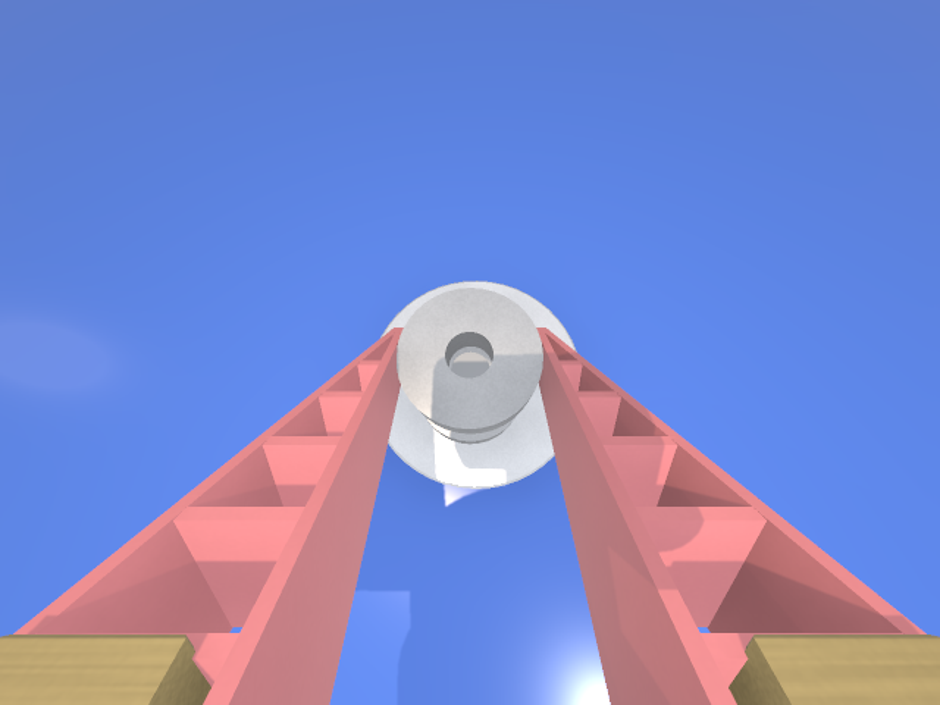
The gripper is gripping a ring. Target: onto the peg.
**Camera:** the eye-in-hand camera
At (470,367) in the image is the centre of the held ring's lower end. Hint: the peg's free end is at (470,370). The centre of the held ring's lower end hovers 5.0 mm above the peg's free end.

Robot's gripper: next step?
It's lined up and straight, so push it straight on.
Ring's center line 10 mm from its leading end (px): (469,357)
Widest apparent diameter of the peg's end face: 39 px
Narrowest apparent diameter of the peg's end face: 38 px
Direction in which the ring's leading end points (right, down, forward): [0.03, 0.30, 0.95]
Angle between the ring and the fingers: 47 degrees
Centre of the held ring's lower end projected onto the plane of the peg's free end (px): (470,371)
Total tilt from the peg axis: 2 degrees
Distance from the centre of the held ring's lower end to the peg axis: 0.1 mm
